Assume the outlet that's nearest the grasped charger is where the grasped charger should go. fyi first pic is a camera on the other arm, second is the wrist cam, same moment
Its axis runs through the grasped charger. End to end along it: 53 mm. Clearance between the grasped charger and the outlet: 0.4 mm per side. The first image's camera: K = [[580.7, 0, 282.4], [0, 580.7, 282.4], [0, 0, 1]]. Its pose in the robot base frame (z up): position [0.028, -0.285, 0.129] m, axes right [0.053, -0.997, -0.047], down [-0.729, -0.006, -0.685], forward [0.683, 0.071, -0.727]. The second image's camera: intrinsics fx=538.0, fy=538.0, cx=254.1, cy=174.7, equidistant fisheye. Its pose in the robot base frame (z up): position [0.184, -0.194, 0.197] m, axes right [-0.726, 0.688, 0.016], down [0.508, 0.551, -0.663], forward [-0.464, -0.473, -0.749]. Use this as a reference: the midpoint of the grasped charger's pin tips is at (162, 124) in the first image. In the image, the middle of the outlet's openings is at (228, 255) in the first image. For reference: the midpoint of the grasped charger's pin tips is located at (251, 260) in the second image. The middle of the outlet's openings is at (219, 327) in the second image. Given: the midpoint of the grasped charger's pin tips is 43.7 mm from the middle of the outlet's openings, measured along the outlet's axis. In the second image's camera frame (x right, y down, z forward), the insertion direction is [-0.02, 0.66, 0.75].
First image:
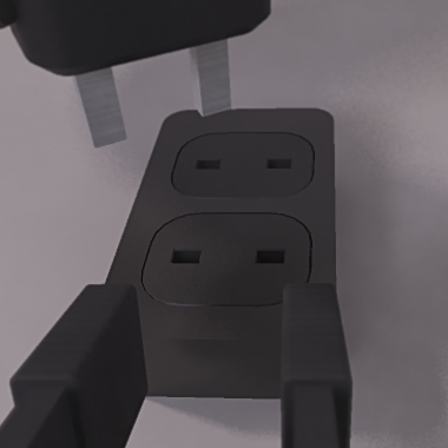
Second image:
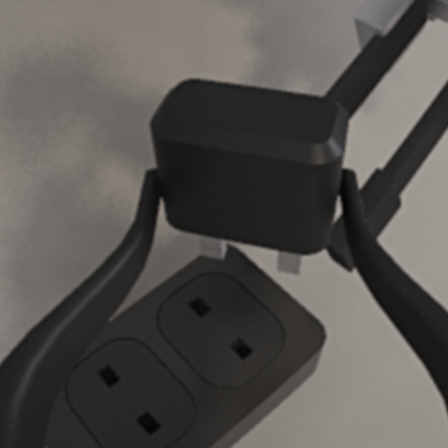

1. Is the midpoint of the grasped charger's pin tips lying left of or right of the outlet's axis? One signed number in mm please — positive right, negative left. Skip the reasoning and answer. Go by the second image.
10.6

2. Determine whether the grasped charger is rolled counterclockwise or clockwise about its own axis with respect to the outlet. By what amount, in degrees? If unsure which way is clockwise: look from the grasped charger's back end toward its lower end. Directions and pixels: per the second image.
Counterclockwise, 32°

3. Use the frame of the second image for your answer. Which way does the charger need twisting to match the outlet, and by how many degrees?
Clockwise, 32°

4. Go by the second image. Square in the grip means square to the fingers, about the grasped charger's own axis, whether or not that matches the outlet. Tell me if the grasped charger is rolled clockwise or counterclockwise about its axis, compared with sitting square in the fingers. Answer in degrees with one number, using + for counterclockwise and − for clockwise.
-14

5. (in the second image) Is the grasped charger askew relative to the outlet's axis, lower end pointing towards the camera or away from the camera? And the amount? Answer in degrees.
Towards, 5°

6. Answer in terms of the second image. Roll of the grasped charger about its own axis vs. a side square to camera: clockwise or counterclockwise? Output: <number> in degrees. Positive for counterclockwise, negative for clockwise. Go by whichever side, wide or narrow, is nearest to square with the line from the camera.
-15
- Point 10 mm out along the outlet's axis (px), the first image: (223, 226)
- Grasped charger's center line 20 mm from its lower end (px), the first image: (146, 24)
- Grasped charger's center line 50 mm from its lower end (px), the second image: (249, 120)
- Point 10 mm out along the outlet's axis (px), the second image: (218, 314)
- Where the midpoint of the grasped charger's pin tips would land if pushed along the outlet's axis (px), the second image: (249, 326)
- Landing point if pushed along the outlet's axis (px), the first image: (196, 277)
